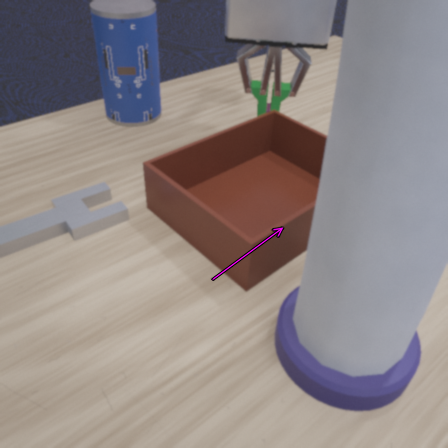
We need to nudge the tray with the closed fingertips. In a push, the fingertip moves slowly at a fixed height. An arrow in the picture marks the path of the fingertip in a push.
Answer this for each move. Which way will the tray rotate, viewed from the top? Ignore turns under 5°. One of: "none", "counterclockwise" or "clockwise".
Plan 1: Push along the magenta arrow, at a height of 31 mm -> counterclockwise
